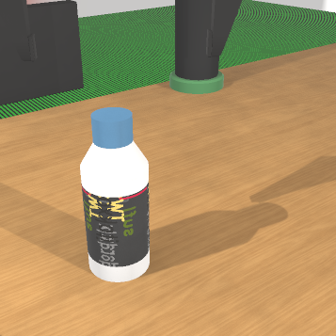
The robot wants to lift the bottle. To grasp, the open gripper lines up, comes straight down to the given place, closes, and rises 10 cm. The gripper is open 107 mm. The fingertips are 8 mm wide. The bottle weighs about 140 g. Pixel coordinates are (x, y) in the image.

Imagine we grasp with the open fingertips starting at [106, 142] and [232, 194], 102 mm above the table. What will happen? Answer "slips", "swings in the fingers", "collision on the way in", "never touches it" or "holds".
collision on the way in
